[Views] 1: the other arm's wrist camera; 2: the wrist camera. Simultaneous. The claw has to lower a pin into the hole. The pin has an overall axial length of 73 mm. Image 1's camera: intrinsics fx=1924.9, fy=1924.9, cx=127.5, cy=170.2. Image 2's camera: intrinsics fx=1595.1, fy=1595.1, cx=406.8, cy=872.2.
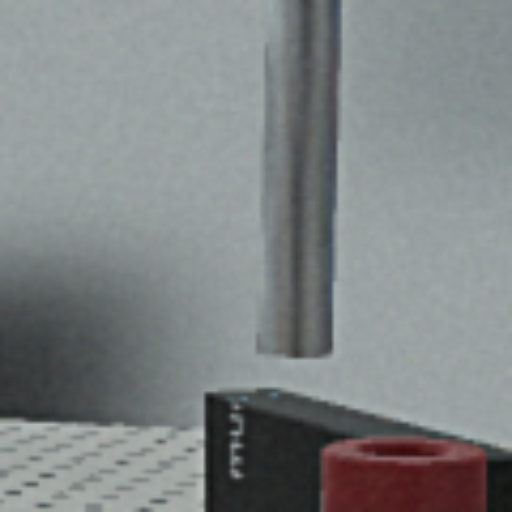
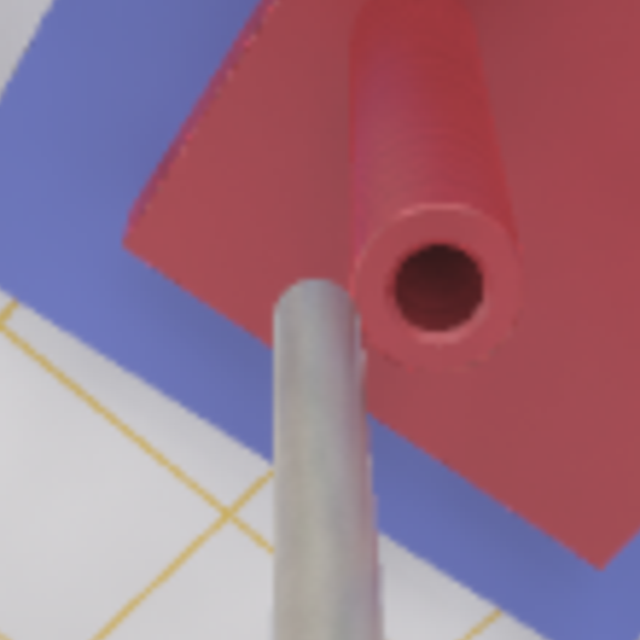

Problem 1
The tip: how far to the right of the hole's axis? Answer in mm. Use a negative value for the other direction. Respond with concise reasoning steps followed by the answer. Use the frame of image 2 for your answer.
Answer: Tip at (316, 320), hole at (439, 293)
Gap along the axis ≈ 9.2 mm
Pushed straight in, it lands at (318, 275)
Its miss has a component of 120.0 px to the left
Scale that way ≈ 11.47 px/mm
Offset = 120.0 / 11.47 = 10.5 mm
Answer: -10.5
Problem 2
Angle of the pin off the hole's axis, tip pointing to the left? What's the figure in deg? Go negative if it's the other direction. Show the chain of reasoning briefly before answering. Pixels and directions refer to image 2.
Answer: Tip at (316, 320)
30 mm back along its center line: (323, 510)
If it were straight, that would be at (311, 507)
The difference has a component of 12.2 px to the right
At about 14.53 px/mm, that's 12.2 / 14.53 = 0.8 mm
Its back end leans asin(0.8 / 30) = 2° that way, so its tip points to the left
Answer: 2
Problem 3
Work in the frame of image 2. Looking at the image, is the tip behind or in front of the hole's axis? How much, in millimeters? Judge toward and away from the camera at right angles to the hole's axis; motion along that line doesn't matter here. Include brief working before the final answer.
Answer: Image 2: tip at (316, 320), hole at (439, 293)
Image 1: tip at (294, 353), hole at (404, 449)
Let g be the gap along the axis, d the offset away from image 2's camera, and s the offset to the right in image 2
s ≈ -10.5 mm
In image 2 it looks 1.0 mm out along the axis: 0.39 g + 0.92 d + 0.08 s = 1.0
In image 1 it looks 8.7 mm out along the axis: 0.99 g - 0.14 d + 0.07 s = 8.7
Solving: g = 9.3 mm, d = -1.9 mm
Answer: in front, 1.9 mm
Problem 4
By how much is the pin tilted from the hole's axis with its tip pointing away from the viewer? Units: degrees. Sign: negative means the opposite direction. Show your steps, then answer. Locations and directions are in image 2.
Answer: If it were straight, the pin would be seen about 24° from end-on
It's seen about 24° from end-on
Its back end leans 24 - 24 = 0°
Answer: 0
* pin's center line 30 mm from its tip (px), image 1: (303, 33)
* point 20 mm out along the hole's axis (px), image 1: (404, 237)
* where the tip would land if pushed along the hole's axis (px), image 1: (294, 451)
